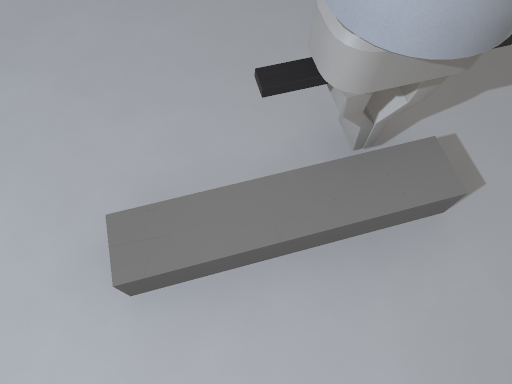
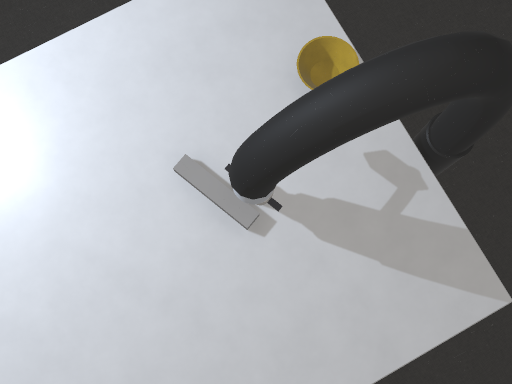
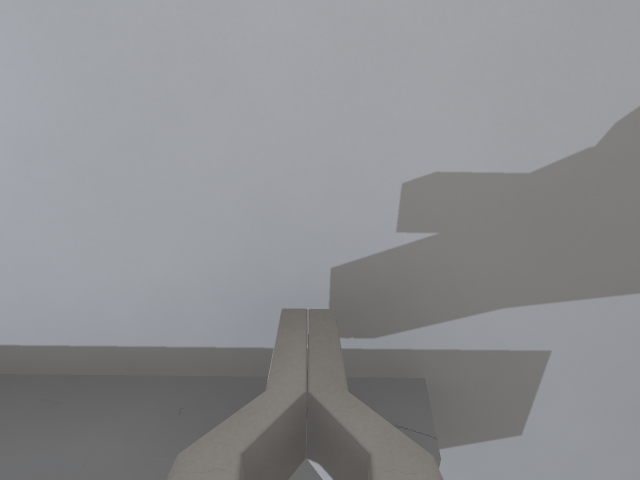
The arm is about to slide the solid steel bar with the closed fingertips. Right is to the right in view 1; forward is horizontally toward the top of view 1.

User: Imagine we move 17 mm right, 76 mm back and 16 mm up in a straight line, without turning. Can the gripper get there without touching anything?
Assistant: No.
